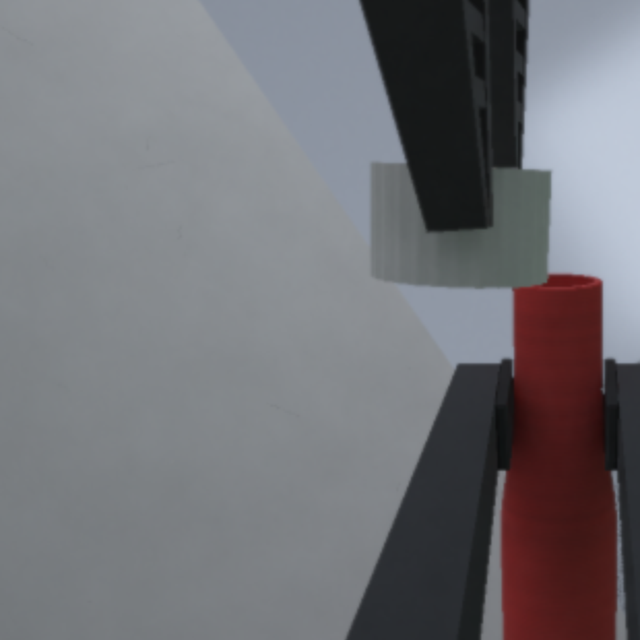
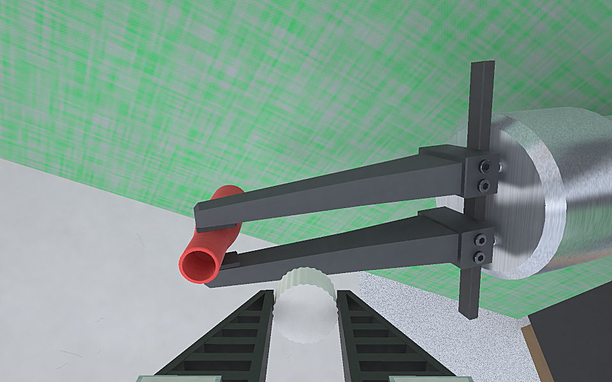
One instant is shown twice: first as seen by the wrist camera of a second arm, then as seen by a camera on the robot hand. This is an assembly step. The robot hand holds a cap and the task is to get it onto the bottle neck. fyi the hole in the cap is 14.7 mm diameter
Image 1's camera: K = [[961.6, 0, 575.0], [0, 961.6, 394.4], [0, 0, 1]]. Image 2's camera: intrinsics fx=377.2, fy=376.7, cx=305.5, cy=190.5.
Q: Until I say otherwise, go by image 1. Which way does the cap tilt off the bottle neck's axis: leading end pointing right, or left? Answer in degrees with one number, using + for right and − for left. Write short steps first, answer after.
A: Leading end at (460, 277)
10 mm back along its center line: (461, 184)
If it were straight, that would be at (456, 184)
The difference has a component of 4.5 px right
At about 9.38 px/mm, that's 4.5 / 9.38 = 0.5 mm
Its rear end leans asin(0.5 / 10) = 3° that way, so its leading end points left
So: -3
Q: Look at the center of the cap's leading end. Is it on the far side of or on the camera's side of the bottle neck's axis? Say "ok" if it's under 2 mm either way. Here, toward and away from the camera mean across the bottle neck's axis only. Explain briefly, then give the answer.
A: Image 1: leading end at (460, 277), bottle neck at (557, 280)
Image 2: leading end at (305, 294), bottle neck at (198, 266)
Let g be the gap along the axis, d the offset away from image 1's camera, and s the offset to the right in image 1
s ≈ -12.2 mm
In image 1 it looks 0.4 mm out along the axis: 0.99 g + 0.17 d + 0.01 s = 0.4
In image 2 it looks 34.4 mm across the axis (right is positive): -0.83 d - 0.56 s = 34.4
Solving: g = 6.2 mm, d = -33.2 mm
So: camera's side
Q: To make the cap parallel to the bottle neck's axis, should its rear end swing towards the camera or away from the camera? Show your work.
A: If it were straight, the cap would be seen about 81° from end-on
It's seen about 83° from end-on
Its rear end leans 83 - 81 = 2° away from the camera, so its leading end points towards the camera
So: towards
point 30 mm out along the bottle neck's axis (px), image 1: (556, 62)
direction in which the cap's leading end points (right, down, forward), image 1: [-0.05, 0.97, 0.23]
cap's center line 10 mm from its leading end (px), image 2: (305, 310)
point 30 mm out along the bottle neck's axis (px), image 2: (172, 319)
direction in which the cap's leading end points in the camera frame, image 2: [0.00, -0.21, 0.98]
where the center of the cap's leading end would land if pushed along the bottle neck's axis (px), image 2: (304, 285)
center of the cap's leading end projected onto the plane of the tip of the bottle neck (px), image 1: (461, 331)
